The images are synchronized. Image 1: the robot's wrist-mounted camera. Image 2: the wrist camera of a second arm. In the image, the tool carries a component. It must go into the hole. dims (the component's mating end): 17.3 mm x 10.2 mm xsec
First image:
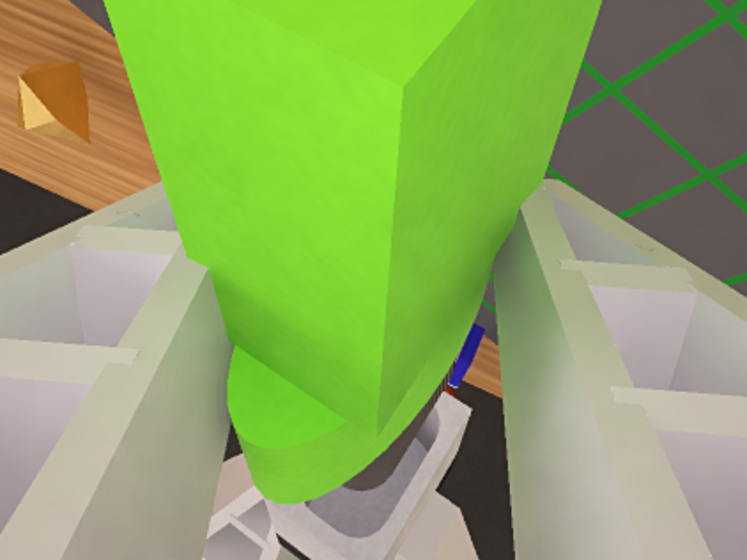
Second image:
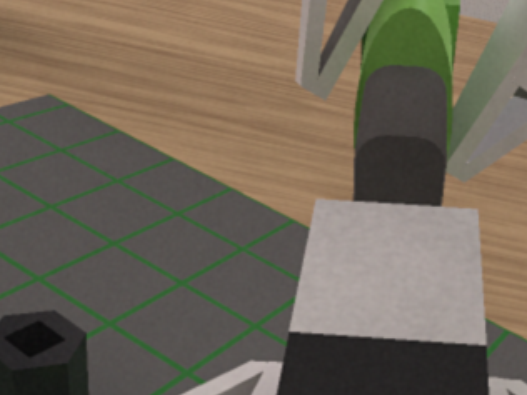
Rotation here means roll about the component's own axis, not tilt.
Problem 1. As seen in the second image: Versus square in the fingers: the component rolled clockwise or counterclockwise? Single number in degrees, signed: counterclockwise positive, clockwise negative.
29.5
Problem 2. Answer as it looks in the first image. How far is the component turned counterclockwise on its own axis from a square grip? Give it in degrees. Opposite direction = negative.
-29.5
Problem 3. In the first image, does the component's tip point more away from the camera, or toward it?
Away
